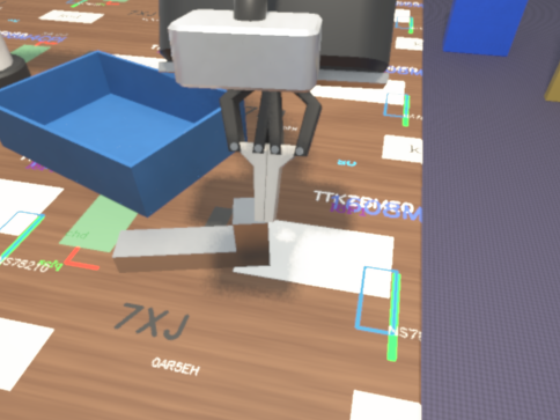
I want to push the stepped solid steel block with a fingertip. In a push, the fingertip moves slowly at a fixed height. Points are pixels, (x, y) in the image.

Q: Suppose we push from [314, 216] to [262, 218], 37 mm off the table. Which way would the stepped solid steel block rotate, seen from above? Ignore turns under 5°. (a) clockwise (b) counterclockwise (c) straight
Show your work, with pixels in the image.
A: In the image, it goes mostly left.
The center of mass is at [208, 242]. Projected to the push's height, it's at [204, 220].
The push's line passes through the center of mass.
Pushing left, through the center of mass, slides it with almost no turn.
Answer: c
